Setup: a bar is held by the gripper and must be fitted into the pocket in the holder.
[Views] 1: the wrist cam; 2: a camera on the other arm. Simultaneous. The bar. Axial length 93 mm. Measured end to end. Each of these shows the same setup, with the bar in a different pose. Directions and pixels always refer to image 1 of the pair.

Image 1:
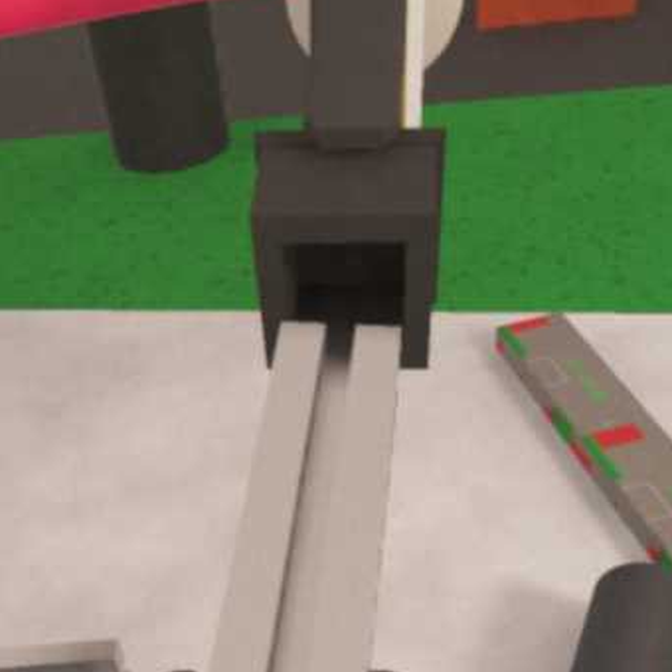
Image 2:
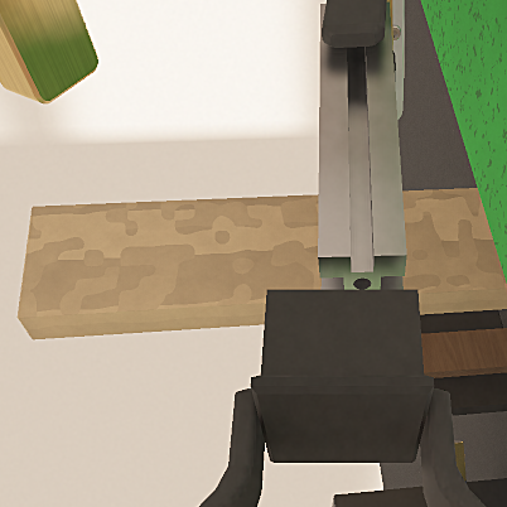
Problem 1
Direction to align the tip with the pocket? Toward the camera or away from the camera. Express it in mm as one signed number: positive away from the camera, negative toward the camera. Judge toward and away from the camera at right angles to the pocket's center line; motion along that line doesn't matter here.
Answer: -5
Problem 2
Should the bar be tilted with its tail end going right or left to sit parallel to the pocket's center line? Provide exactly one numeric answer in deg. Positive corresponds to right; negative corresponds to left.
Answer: 2
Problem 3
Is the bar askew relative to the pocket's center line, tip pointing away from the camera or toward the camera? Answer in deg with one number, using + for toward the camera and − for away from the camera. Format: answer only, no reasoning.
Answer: 0
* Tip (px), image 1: (341, 374)
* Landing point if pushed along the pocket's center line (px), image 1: (345, 321)

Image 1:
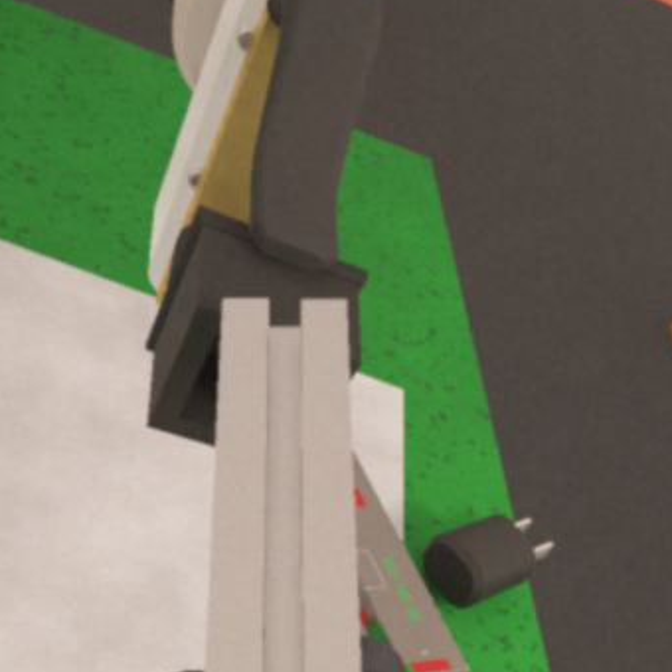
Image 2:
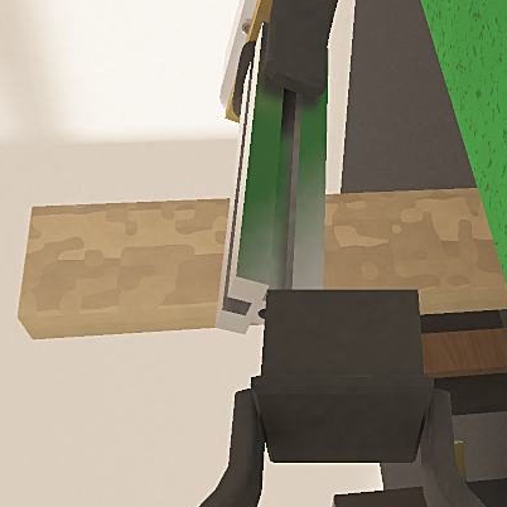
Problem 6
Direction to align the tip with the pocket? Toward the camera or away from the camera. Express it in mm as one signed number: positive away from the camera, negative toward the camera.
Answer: 16
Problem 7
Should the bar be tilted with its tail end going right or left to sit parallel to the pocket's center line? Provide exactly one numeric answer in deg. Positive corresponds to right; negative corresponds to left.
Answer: 0
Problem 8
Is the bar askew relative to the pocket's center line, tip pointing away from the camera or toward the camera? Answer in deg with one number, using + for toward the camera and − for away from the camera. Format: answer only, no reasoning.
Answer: 0
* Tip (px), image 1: (284, 348)
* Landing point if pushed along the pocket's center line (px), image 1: (284, 326)

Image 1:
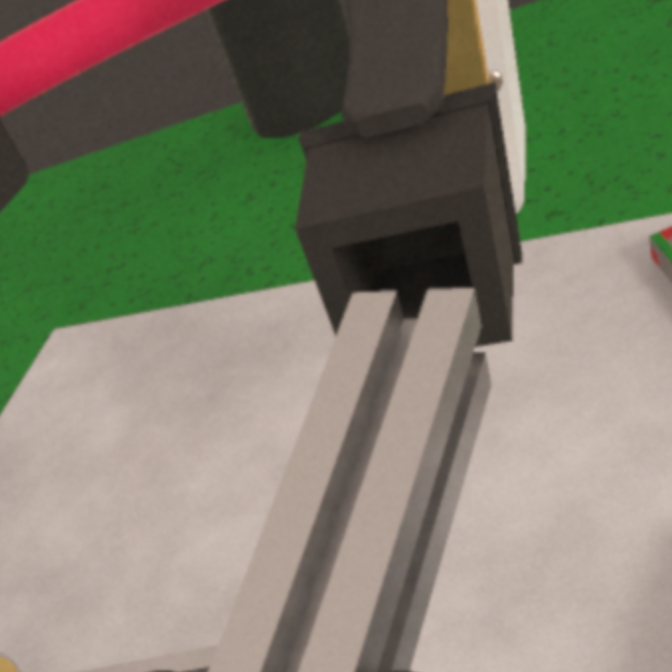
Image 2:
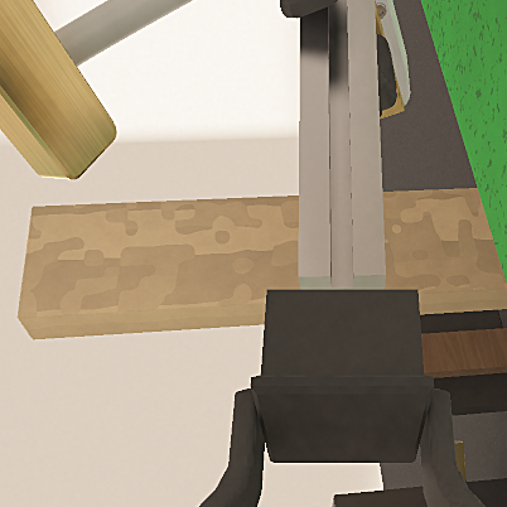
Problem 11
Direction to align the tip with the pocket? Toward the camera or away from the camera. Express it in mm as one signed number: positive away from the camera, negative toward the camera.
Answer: 1
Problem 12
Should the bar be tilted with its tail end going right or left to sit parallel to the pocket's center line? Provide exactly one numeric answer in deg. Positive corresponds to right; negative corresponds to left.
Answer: 11
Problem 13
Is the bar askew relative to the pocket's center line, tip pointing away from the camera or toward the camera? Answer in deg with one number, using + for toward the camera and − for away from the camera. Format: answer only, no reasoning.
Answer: 2
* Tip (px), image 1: (424, 340)
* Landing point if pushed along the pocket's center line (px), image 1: (428, 284)

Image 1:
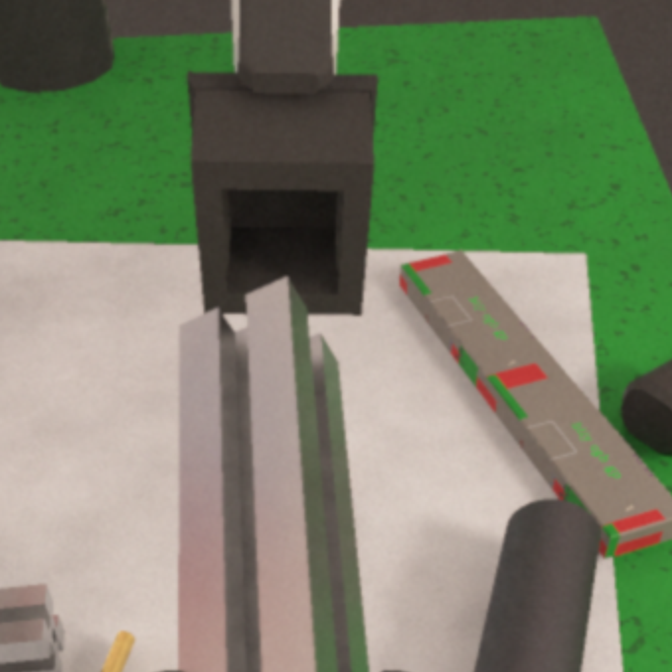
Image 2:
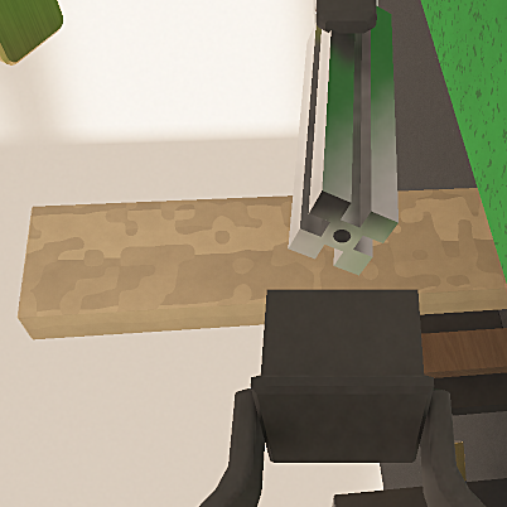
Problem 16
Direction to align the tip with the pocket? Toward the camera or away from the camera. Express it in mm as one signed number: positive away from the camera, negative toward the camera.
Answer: 0
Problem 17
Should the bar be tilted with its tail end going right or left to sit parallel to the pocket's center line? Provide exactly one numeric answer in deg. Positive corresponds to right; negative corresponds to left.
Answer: -3
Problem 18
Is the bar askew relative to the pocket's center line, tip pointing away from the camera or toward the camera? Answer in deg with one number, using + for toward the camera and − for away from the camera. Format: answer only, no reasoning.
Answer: 1
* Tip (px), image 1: (261, 344)
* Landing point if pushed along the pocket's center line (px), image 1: (262, 243)

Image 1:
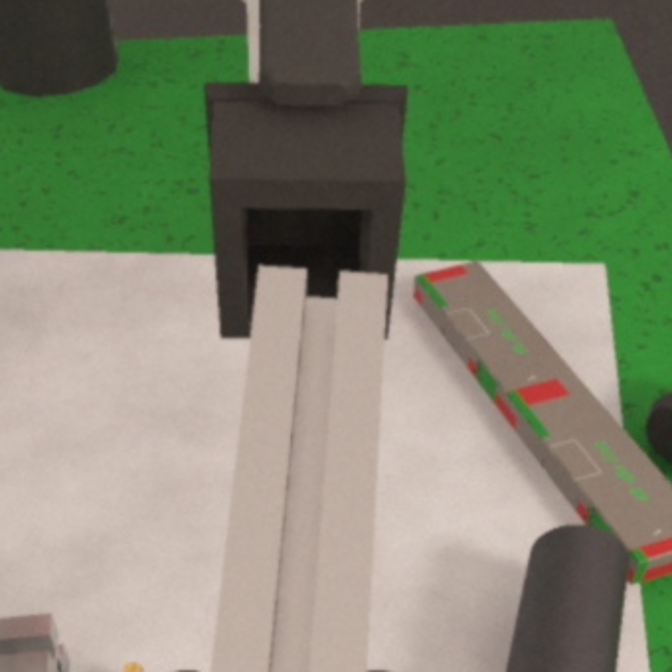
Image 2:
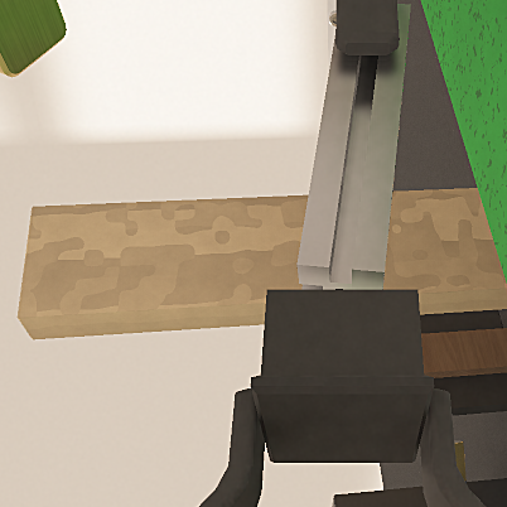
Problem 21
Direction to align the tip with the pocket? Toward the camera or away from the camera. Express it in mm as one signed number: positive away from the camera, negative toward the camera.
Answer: 0
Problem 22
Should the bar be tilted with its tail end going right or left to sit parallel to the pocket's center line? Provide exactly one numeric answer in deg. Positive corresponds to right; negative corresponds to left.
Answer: 5
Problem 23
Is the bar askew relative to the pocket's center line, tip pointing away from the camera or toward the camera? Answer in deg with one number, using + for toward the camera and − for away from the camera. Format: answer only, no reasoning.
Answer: 6
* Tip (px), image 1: (321, 318)
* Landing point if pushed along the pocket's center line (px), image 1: (319, 264)

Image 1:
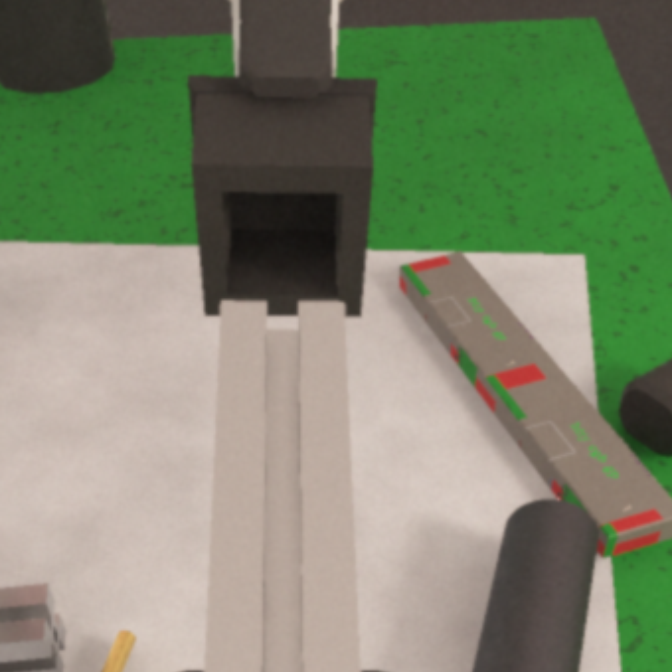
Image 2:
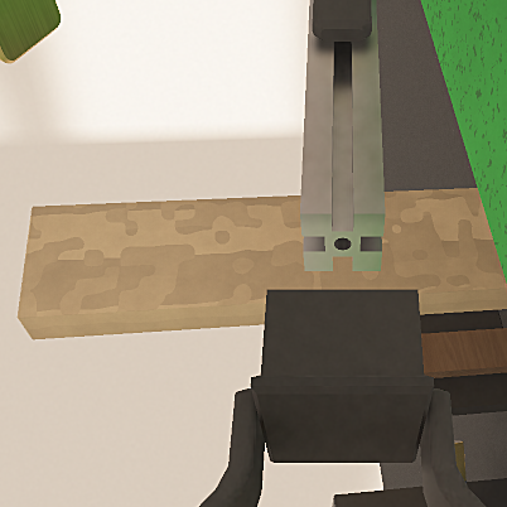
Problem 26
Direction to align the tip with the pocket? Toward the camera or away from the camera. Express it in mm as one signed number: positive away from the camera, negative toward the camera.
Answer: 0
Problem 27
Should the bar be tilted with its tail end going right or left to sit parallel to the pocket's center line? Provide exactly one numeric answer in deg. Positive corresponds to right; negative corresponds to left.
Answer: 0
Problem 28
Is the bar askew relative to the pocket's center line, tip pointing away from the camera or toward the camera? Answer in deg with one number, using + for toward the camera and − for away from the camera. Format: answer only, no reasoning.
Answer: 0
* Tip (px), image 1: (282, 350)
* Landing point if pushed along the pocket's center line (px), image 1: (282, 246)
